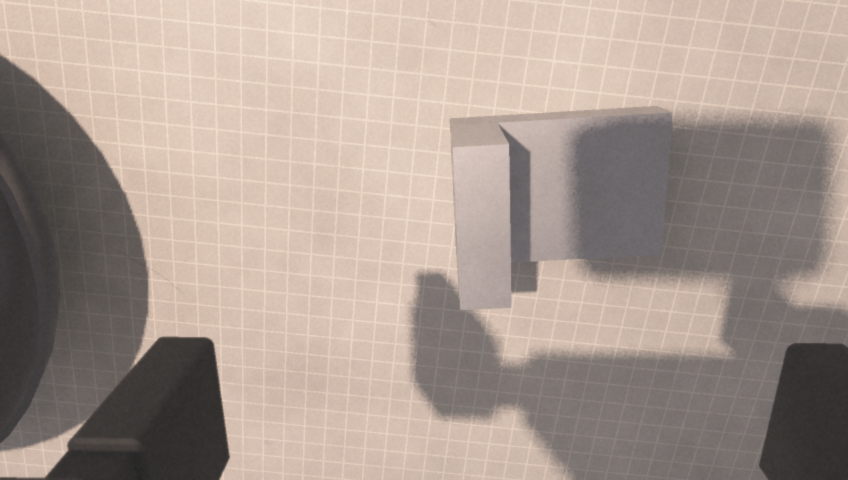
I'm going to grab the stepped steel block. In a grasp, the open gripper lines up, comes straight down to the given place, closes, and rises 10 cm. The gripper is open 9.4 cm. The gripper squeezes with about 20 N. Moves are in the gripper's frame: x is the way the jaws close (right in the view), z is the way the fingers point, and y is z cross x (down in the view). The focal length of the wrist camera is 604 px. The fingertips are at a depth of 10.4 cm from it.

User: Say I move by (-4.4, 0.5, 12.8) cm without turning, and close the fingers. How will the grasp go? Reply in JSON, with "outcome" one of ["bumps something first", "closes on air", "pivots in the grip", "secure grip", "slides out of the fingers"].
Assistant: {"outcome": "bumps something first"}

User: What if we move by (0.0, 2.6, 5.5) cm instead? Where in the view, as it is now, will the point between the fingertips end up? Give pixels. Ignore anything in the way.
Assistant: (472, 363)

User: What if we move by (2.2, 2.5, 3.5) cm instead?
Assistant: (569, 404)
